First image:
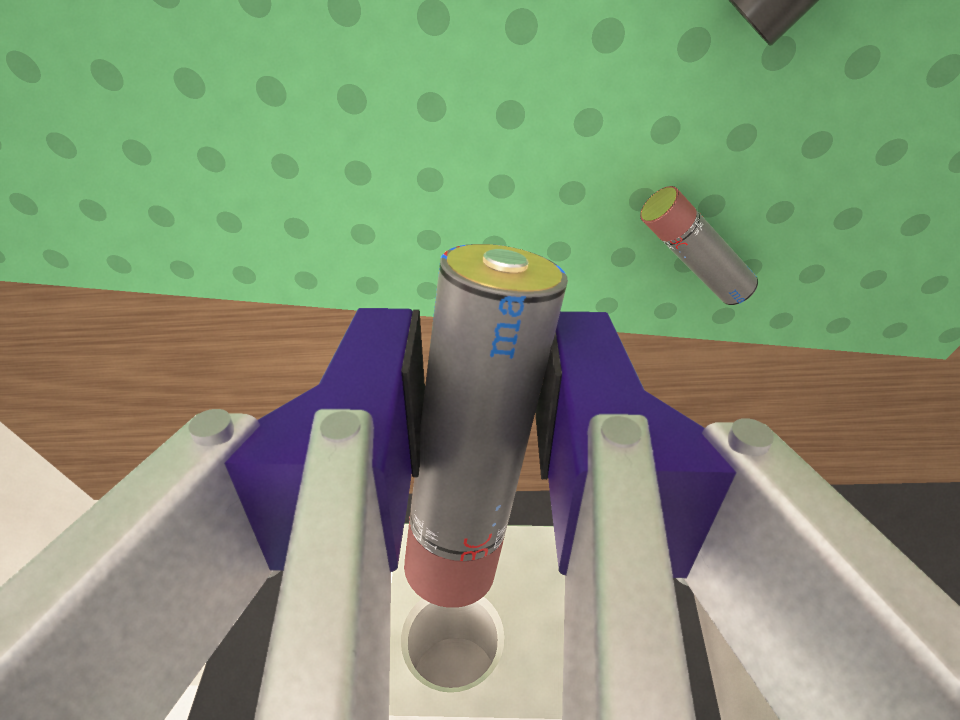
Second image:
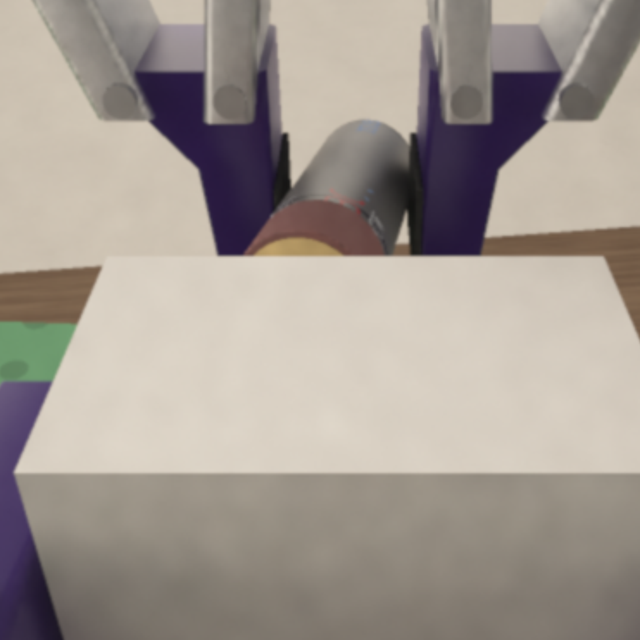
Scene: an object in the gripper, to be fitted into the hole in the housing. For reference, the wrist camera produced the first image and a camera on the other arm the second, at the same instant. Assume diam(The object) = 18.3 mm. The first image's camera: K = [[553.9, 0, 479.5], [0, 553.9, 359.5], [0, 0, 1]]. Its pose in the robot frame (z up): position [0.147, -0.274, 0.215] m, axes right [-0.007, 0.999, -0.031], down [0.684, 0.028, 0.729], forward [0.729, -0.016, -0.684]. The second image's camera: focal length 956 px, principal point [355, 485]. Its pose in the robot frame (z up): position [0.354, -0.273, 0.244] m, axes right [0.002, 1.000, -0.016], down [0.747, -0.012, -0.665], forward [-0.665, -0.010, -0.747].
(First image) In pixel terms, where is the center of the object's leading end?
[449, 567]
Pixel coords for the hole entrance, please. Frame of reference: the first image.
[452, 636]
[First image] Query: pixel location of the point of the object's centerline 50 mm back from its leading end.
[488, 355]
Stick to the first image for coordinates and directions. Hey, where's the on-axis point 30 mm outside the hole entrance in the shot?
[449, 562]
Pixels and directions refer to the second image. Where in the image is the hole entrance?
[293, 401]
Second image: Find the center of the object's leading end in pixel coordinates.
[301, 302]
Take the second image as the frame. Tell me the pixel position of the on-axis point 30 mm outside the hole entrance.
[304, 266]
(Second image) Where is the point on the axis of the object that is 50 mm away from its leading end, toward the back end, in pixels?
[355, 193]
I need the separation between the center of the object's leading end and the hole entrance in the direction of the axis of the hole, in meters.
0.0246 m
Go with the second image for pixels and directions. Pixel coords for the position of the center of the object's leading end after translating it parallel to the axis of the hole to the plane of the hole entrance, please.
[291, 418]
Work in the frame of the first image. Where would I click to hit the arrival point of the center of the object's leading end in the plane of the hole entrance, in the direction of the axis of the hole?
[452, 626]
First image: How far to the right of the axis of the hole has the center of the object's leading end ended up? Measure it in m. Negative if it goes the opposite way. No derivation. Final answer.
-0.0001
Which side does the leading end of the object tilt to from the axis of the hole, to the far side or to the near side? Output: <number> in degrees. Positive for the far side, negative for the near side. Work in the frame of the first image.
-7
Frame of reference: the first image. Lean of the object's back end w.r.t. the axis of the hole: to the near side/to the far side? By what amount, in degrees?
far side, 7°
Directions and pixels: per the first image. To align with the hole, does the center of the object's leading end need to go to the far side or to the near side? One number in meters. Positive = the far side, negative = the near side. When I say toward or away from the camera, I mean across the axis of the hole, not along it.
-0.0022
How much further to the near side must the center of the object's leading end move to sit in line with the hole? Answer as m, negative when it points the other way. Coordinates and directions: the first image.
0.0022
